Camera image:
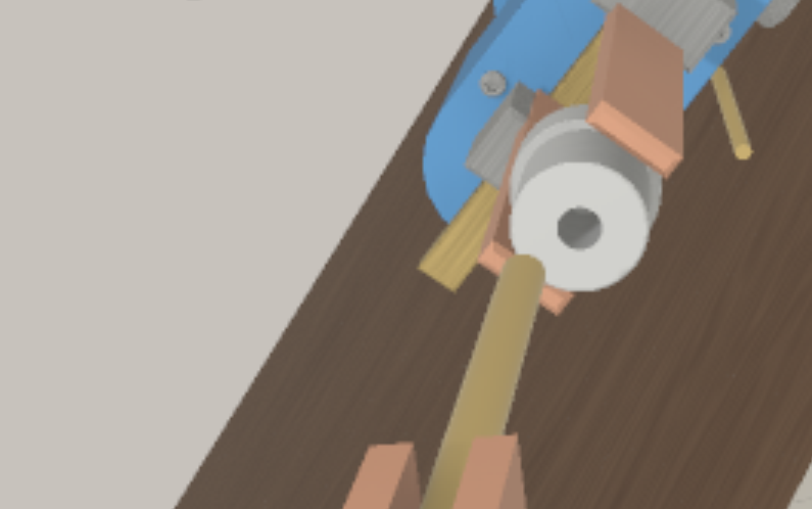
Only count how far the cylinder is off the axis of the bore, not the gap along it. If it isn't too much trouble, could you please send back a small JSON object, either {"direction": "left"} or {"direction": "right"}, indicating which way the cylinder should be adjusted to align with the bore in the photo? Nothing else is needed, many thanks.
{"direction": "right"}
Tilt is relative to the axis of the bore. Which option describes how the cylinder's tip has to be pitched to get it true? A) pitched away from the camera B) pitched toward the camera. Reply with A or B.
A
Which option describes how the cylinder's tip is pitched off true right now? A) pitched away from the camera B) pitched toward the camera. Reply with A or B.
B
